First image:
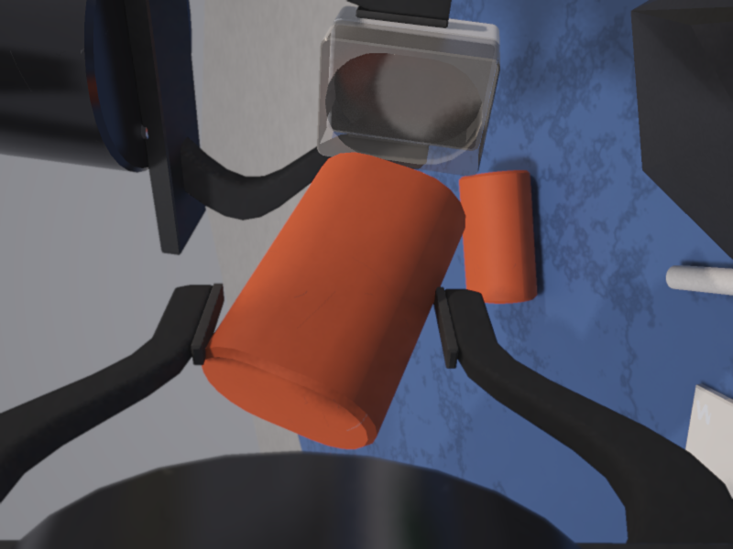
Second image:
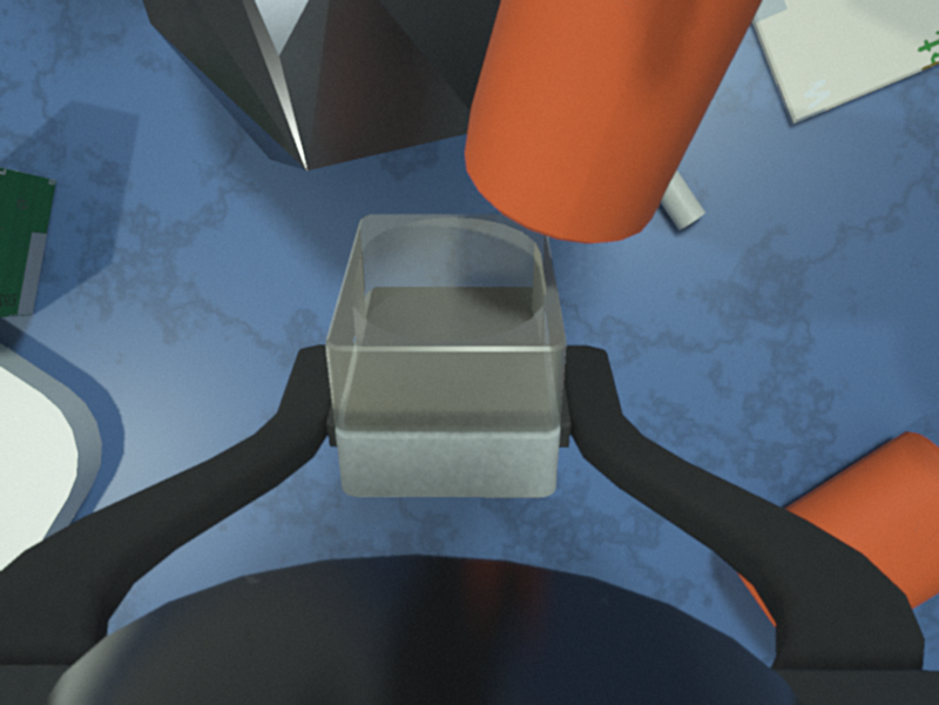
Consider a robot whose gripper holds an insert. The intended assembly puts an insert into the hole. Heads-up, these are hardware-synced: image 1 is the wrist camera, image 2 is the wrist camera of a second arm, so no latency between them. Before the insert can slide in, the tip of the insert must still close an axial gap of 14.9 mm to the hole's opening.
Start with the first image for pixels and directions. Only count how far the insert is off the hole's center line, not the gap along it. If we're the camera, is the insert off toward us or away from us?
away from us
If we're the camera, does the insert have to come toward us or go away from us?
toward us
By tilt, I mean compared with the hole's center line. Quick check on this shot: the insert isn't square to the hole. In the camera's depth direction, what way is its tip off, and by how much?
Toward the camera, 16°
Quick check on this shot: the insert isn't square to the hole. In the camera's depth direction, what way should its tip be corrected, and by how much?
Away from the camera, 16°
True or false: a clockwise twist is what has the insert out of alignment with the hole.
True
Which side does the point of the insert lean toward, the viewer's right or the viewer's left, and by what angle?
The viewer's right, 11°
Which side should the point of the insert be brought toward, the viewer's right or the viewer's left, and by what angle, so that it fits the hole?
The viewer's left, 11°
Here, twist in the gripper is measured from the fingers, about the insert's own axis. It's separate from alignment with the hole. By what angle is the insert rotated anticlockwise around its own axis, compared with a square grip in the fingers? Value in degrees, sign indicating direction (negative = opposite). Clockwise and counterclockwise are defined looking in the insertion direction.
-1
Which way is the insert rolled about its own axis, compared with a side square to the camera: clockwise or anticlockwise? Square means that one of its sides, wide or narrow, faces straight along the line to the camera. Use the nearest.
Anticlockwise
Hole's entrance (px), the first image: [402, 111]
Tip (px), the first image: [392, 199]
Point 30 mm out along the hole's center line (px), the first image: [386, 179]
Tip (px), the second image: [557, 162]
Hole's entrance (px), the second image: [449, 271]
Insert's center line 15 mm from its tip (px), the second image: [599, 51]
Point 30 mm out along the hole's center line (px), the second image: [445, 38]
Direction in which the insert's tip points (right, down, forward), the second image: [-0.24, 0.67, 0.70]
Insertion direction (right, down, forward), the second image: [0.00, 0.84, 0.54]
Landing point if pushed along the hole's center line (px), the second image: [551, 268]
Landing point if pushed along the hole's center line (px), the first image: [400, 166]
